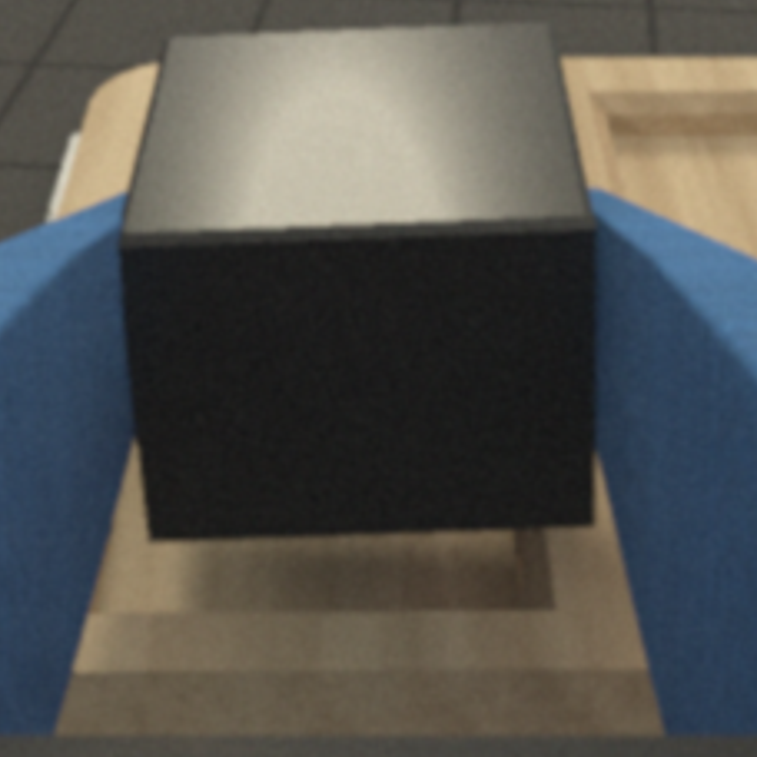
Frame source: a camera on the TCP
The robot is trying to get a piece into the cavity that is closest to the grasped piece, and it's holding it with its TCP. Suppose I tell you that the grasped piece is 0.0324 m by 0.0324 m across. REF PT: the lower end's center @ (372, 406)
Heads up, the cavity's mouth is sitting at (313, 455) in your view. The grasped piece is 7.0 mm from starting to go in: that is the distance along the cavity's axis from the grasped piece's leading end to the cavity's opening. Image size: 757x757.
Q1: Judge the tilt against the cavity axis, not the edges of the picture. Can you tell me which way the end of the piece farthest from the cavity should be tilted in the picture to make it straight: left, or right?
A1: Right
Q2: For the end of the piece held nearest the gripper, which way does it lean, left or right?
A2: left
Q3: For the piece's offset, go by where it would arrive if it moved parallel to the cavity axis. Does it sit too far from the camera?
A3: No.
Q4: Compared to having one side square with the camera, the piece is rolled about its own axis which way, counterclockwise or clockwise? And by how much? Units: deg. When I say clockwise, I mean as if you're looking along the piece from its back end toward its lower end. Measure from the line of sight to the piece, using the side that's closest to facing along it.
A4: clockwise, 2°
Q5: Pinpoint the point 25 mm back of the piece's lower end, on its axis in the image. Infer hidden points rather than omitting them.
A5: (357, 131)
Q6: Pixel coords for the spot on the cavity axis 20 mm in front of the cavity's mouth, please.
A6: (309, 248)
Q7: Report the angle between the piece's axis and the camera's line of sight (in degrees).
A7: 54°
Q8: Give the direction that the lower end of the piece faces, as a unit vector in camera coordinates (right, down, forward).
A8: [0.04, 0.91, 0.41]
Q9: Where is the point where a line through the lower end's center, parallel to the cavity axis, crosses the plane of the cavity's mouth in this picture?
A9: (372, 476)
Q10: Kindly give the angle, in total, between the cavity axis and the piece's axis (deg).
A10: 3°
